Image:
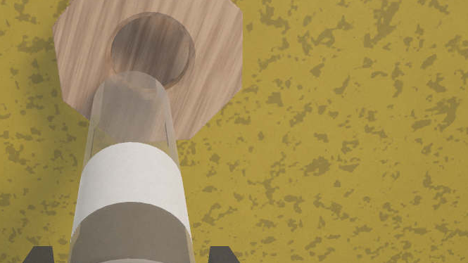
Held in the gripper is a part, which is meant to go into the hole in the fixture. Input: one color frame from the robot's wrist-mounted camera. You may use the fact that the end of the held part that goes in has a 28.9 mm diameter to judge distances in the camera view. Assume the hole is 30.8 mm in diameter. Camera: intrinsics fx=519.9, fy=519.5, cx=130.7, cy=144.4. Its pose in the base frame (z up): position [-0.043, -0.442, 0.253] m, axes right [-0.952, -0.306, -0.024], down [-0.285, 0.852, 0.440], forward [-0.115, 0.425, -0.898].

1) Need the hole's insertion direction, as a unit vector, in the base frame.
[0.00, 0.00, -1.00]
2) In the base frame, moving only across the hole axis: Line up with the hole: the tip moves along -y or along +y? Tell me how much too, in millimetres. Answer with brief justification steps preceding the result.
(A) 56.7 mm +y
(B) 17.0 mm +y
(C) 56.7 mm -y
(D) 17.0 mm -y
Move right ≈ 6.8 mm, along [-0.96, -0.29, 0.00]
Move farther from the camera ≈ -15.7 mm, along [-0.29, 0.96, 0.00]
y: 6.8 × -0.29 + -15.7 × 0.96 = -17.0 mm
=> D
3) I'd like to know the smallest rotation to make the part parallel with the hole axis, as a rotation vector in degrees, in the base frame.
[2, 2, 0]
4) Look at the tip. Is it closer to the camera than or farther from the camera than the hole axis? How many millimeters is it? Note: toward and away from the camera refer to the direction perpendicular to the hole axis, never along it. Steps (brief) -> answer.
Tip at [131, 106], hole at [150, 57]
Gap along the axis ≈ 11.0 mm
Pushed straight in, it lands at [131, 95]
Its miss has a component of 38.5 px farther from the camera
Scale that way ≈ 2.45 px/mm
Offset = 38.5 / 2.45 = 15.7 mm
=> farther, 15.7 mm
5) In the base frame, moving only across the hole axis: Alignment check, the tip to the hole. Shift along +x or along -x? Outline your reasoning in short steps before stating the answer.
Move right ≈ 6.8 mm, along [-0.96, -0.29, 0.00]
Move farther from the camera ≈ -15.7 mm, along [-0.29, 0.96, 0.00]
x: 6.8 × -0.96 + -15.7 × -0.29 = -2.0 mm
=> -x
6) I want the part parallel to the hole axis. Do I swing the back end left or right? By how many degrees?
left, 1°
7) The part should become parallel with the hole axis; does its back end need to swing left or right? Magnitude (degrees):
left, 1°
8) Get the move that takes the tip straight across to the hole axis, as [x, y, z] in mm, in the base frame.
[-1.8, -17.0, 0.0]
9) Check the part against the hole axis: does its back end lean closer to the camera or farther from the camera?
farther
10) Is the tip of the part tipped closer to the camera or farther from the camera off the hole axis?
closer
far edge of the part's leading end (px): [130, 136]
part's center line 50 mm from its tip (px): [131, 175]
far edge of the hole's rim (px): [148, 95]
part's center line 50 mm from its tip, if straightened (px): [127, 169]
